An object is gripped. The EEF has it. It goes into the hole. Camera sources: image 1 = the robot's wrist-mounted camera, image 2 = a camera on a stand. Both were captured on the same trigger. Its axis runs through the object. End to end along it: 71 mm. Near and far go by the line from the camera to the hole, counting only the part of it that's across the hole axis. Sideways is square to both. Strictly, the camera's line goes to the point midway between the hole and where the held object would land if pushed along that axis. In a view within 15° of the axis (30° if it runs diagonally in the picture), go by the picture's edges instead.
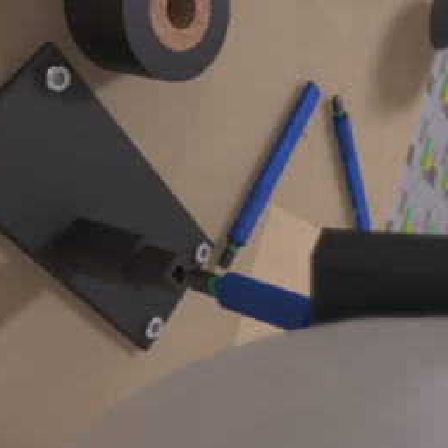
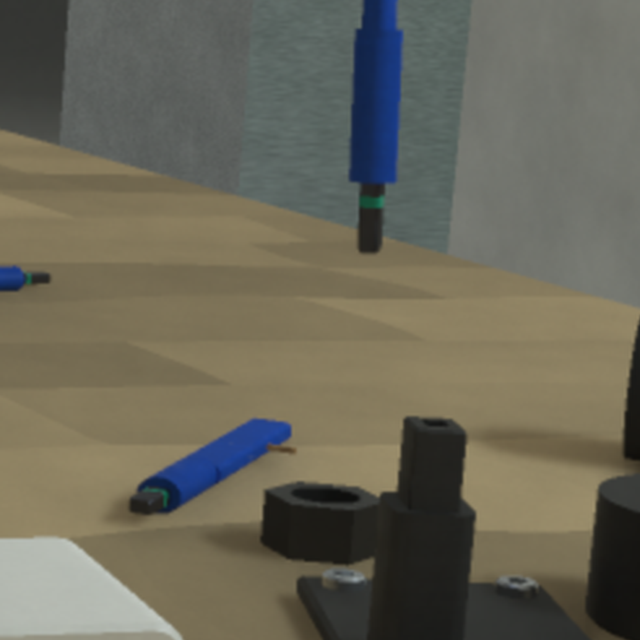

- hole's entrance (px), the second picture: (435, 423)
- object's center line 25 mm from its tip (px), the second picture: (377, 54)
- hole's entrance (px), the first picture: (179, 274)
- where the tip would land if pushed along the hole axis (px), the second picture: (357, 391)
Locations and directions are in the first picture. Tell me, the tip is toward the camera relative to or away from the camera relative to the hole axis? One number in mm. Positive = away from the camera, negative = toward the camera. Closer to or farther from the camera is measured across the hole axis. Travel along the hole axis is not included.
-19.6
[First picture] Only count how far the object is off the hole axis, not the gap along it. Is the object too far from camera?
No
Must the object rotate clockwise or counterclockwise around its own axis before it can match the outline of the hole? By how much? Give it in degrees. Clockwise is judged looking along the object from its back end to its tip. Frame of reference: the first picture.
Can't tell exactly from this view: somewhere between 7° counterclockwise and 41° counterclockwise. I'd look again from closer, or from another side.
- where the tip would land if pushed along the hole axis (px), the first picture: (118, 256)
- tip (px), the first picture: (190, 277)
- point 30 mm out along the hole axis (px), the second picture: (459, 178)
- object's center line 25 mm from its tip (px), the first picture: (298, 314)
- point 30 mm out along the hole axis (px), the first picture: (292, 307)
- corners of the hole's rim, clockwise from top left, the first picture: (179, 263), (187, 273), (180, 284), (171, 275)
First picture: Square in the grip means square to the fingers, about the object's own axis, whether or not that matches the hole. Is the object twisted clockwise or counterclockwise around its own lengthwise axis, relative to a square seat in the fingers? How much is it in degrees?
Can't tell exactly from this view: probably between 0° and 34° counterclockwise. I'd look again from closer, or from another side.
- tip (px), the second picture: (369, 252)
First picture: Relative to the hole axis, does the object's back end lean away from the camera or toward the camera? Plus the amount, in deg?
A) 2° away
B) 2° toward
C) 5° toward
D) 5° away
B
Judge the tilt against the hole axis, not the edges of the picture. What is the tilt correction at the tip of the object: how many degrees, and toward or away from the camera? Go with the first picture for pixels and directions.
2° toward the camera
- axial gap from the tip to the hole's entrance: 18.1 mm
